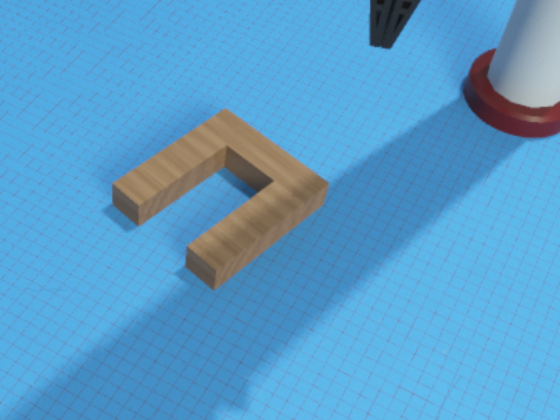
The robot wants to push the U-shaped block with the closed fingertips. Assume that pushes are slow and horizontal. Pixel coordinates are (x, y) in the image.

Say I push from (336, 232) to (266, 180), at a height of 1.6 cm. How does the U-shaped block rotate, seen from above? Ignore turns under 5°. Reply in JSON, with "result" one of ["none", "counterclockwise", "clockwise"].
{"result": "counterclockwise"}
